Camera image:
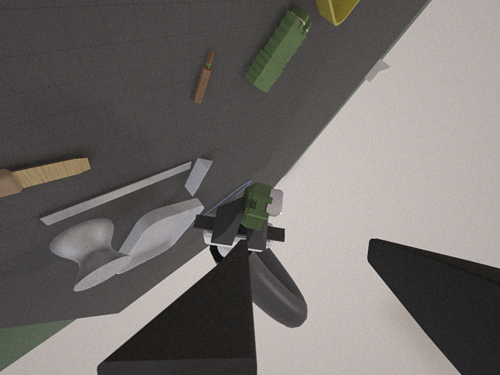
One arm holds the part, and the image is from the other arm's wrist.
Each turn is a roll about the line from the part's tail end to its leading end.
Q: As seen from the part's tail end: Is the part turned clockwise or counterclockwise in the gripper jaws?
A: Counterclockwise
